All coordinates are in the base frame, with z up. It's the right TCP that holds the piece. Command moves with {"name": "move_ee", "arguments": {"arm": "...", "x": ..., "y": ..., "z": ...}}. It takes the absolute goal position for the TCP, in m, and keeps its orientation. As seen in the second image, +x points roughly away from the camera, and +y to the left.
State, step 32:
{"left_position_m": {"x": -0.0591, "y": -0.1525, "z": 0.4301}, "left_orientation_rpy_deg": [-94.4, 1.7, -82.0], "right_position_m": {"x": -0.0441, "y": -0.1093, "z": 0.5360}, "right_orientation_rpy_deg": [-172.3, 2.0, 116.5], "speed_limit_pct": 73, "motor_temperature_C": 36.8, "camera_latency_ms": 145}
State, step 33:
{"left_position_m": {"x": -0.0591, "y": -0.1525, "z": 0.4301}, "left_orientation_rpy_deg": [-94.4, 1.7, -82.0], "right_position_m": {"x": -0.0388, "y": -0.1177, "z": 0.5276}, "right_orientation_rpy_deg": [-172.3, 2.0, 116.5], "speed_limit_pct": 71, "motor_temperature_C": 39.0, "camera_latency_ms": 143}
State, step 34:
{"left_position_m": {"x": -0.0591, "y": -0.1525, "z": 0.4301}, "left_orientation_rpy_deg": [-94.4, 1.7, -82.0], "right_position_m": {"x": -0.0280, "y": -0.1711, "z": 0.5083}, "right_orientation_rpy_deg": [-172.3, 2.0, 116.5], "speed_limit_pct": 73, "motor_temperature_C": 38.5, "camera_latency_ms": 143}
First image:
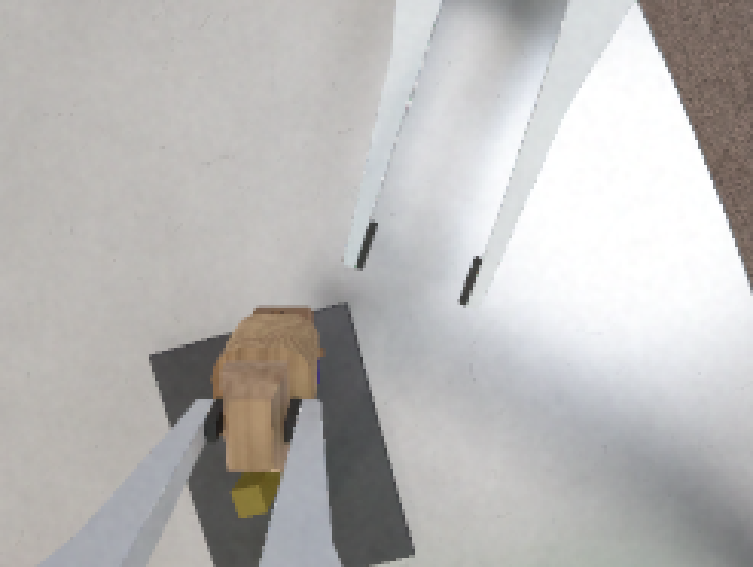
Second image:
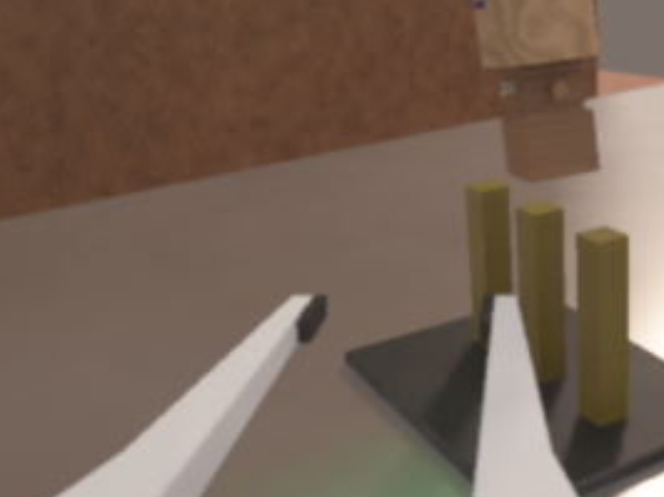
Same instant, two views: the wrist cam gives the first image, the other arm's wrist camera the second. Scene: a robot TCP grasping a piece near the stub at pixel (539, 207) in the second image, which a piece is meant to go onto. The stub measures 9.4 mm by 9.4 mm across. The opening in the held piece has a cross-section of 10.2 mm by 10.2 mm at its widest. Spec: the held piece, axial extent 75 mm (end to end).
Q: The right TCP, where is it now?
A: {"x": -0.0280, "y": -0.1711, "z": 0.5083}

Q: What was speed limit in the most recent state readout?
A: 73%

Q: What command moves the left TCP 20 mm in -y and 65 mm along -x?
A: {"name": "move_ee", "arguments": {"arm": "left", "x": -0.1241, "y": -0.1725, "z": 0.4301}}
